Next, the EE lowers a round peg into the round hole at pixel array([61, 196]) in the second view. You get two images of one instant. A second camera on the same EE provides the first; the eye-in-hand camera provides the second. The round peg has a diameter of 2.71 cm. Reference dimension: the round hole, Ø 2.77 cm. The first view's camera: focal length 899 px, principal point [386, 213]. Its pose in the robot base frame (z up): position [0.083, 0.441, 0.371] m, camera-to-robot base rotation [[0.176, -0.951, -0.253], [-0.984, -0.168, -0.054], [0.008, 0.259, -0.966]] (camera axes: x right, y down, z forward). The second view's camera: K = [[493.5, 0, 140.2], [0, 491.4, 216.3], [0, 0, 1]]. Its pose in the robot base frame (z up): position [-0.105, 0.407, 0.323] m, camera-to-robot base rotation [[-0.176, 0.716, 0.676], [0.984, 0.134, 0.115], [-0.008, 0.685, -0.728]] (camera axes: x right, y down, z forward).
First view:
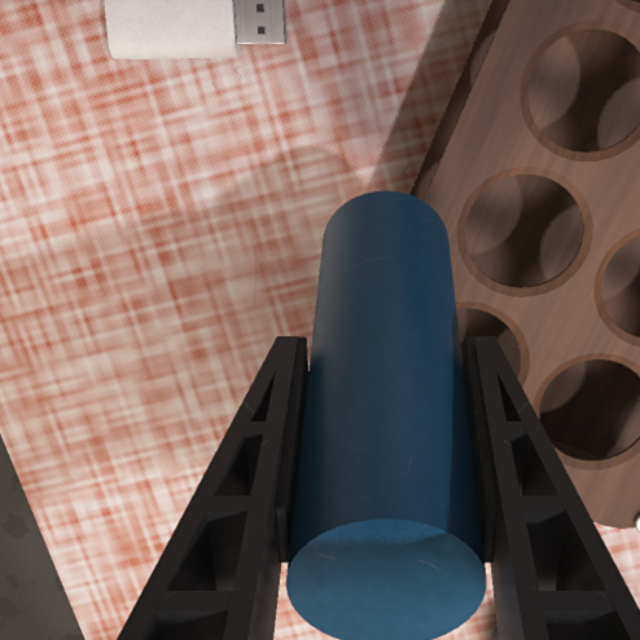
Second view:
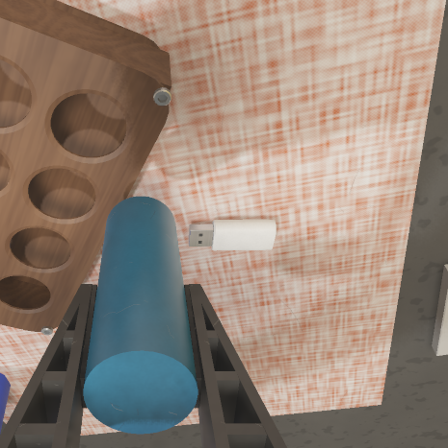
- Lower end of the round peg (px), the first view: [385, 245]
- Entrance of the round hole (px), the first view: [524, 233]
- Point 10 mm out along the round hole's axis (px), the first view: [532, 245]
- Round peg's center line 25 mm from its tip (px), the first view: [385, 317]
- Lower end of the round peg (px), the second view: [140, 227]
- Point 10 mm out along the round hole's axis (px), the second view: [58, 212]
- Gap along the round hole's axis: 16.0 mm
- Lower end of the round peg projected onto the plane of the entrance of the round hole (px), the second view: [141, 200]
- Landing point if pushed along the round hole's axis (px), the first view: [385, 225]

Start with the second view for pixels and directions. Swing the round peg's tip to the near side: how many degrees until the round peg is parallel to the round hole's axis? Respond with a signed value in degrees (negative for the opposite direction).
16

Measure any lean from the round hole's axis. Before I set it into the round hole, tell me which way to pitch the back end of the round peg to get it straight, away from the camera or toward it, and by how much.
Away from the camera by 16°

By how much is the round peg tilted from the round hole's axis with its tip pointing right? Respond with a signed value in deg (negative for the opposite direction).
2

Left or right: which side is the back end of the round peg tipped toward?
Left

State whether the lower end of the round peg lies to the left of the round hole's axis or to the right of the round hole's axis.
Right

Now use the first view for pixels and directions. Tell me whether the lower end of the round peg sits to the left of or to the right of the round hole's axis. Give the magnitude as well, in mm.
30.4 mm left
